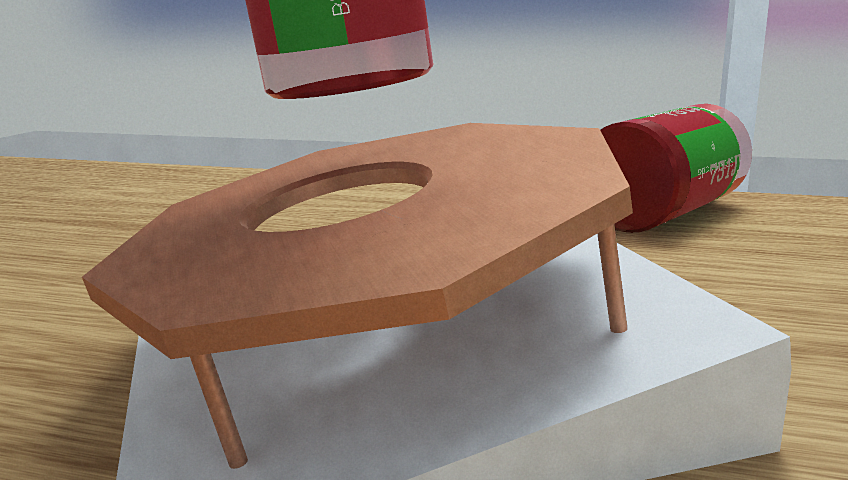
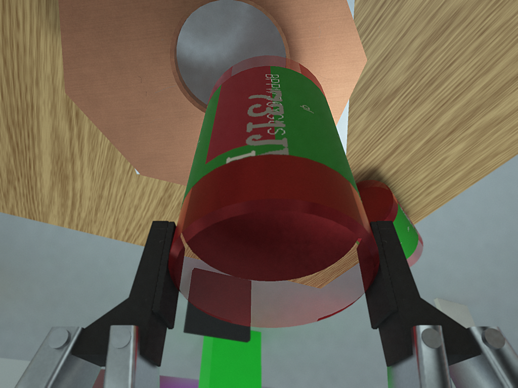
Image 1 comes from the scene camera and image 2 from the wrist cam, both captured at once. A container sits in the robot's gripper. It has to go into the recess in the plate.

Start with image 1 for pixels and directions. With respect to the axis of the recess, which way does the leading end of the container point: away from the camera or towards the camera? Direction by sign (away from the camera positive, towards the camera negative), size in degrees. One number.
-1

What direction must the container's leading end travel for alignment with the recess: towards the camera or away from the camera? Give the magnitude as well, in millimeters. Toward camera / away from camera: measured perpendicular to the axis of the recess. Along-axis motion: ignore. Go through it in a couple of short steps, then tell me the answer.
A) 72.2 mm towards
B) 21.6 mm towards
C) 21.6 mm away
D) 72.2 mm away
Image 1: leading end at (350, 83), recess at (336, 193)
Image 2: leading end at (267, 114), recess at (230, 64)
Let g be the gap along the axis, d the offset away from image 1's camera, and s the offset to the right in image 1
s ≈ 14.3 mm
In image 1 it looks 36.8 mm out along the axis: 0.97 g + 0.26 d - 0.01 s = 36.8
In image 2 it looks 25.0 mm across the axis (right is positive): 0.95 d + 0.31 s = 25.0
Solving: g = 32.3 mm, d = 21.6 mm
Answer: B

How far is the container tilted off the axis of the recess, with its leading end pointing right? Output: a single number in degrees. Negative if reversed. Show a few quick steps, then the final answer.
Leading end at (350, 83)
20 mm back along its center line: (340, 25)
If it were straight, that would be at (336, 26)
The difference has a component of 3.7 px right
At about 2.87 px/mm, that's 3.7 / 2.87 = 1.3 mm
Its back end leans asin(1.3 / 20) = 4° that way, so its leading end points left
Answer: -4
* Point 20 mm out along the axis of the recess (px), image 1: (321, 137)
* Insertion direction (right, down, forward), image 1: [0.20, 0.92, 0.34]
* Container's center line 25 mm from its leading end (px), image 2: (268, 140)
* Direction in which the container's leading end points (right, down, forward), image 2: [0.00, -0.66, 0.75]
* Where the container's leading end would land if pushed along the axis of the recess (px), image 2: (267, 91)
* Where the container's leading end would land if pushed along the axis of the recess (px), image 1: (371, 169)

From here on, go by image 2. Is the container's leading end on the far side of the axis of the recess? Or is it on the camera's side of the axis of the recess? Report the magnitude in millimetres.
11.6 mm to the far side

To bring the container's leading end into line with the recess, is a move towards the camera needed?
Yes

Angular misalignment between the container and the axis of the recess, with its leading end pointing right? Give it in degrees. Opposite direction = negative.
-2
